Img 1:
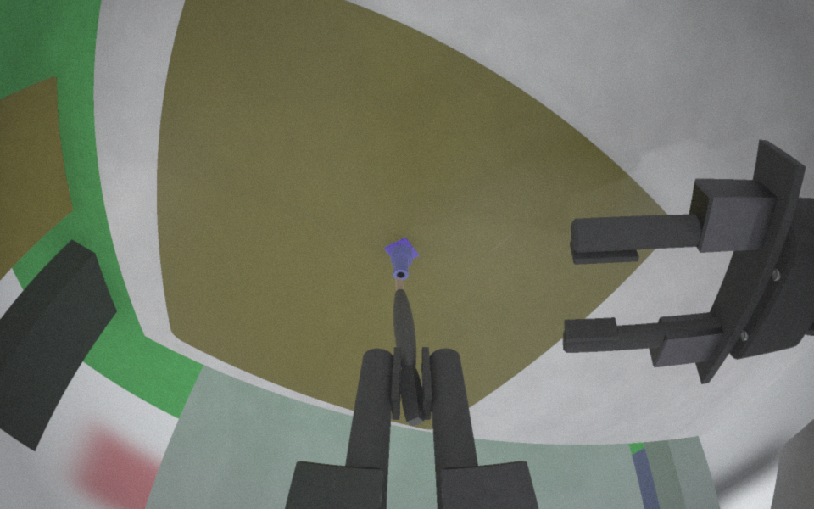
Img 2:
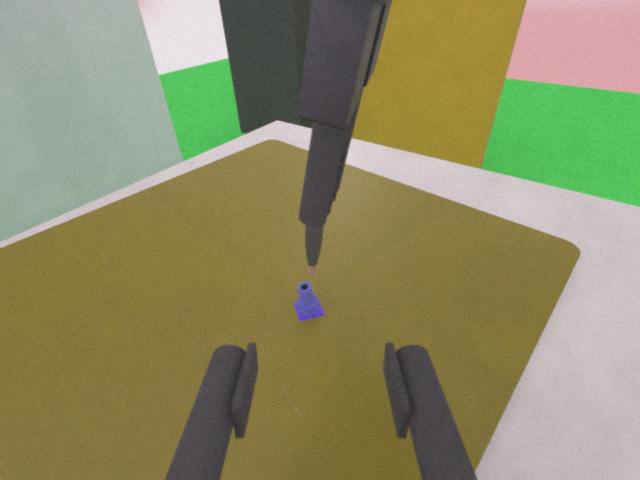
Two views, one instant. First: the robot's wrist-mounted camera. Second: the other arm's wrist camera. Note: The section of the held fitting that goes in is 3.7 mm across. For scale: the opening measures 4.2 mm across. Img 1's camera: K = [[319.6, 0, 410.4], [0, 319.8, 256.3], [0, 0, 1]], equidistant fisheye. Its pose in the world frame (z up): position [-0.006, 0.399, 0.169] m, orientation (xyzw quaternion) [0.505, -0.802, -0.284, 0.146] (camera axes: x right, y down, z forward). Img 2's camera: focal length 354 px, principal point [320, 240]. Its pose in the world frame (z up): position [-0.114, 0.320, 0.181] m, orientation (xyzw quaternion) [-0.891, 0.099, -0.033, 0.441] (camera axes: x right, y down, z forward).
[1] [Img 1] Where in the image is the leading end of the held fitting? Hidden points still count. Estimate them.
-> [398, 280]
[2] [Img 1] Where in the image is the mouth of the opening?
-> [400, 275]
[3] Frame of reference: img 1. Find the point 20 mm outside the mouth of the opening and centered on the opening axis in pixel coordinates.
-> [399, 304]
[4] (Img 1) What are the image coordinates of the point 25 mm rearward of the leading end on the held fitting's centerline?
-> [402, 313]
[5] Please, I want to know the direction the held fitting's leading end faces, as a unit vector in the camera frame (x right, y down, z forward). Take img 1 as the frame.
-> [-0.09, -0.50, 0.86]
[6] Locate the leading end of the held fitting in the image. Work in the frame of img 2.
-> [311, 275]
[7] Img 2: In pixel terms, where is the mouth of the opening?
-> [304, 286]
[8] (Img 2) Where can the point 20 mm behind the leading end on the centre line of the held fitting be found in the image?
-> [313, 250]
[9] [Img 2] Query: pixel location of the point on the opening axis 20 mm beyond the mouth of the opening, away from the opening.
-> [299, 259]
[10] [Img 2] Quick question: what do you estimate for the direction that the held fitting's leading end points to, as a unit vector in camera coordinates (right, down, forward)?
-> [-0.05, 0.68, 0.74]
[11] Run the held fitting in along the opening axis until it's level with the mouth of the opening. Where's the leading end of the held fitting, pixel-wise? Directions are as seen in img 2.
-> [313, 287]
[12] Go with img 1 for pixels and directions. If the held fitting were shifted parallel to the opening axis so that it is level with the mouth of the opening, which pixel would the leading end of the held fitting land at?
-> [399, 268]
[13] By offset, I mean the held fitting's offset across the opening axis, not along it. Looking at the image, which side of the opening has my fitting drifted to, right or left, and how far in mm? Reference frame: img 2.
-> Right, 5 mm
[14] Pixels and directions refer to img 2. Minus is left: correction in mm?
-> -5 mm
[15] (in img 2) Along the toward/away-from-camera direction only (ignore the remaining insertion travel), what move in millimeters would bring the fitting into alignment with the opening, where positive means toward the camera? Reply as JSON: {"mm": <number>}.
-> {"mm": -2}
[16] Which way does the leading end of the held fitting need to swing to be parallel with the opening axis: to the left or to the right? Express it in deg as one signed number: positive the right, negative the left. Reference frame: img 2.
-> 7
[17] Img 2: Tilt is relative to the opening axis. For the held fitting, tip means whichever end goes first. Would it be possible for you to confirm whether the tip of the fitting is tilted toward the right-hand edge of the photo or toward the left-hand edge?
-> It is tilted toward the left-hand edge.
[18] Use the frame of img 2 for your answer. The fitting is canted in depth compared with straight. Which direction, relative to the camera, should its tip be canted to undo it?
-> Toward the camera
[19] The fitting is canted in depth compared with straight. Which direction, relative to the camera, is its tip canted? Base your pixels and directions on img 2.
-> Away from the camera
